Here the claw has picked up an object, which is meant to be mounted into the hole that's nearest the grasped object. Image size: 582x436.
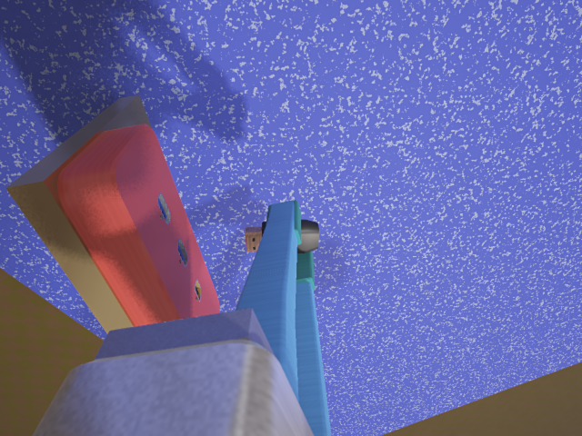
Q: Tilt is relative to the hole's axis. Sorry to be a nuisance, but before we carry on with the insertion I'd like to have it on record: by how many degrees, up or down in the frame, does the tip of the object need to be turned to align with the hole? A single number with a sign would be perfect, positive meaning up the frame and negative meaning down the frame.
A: -8°
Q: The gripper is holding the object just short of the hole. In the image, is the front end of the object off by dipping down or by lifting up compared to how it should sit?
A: up
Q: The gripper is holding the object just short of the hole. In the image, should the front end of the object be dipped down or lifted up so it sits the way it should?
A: down
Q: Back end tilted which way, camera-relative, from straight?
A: Away from the camera.
